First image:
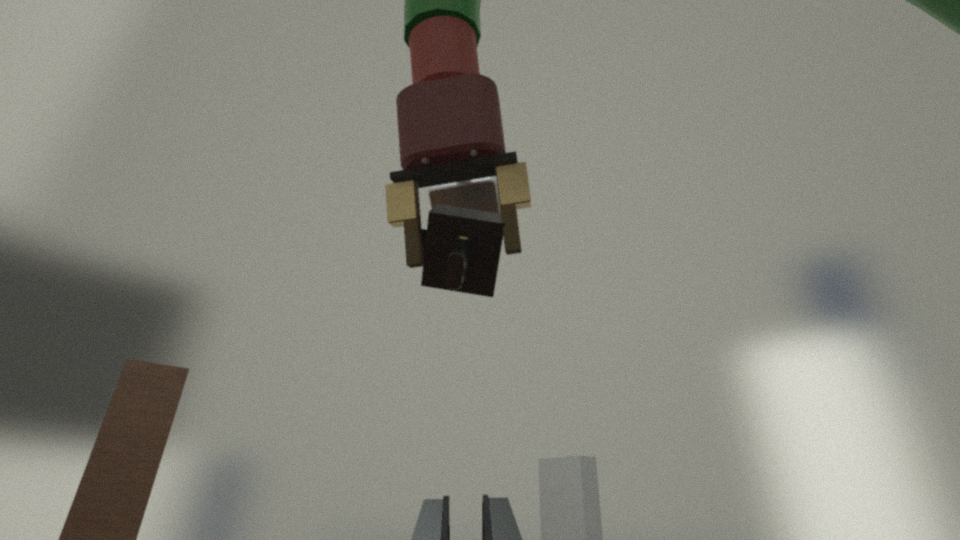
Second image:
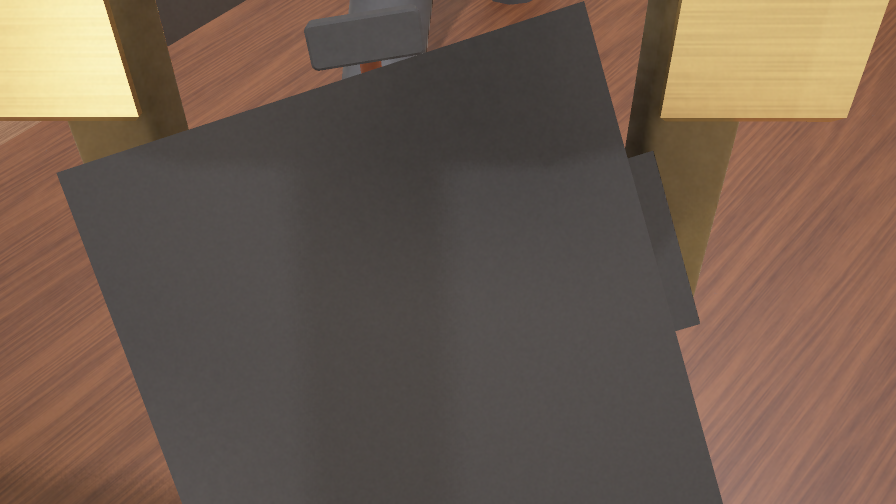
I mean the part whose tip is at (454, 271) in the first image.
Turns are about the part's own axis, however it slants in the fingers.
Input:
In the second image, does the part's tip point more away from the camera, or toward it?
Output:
Away

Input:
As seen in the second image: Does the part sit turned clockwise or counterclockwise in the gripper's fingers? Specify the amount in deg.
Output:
17 deg counterclockwise

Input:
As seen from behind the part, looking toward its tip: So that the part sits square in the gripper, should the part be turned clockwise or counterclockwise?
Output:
Clockwise
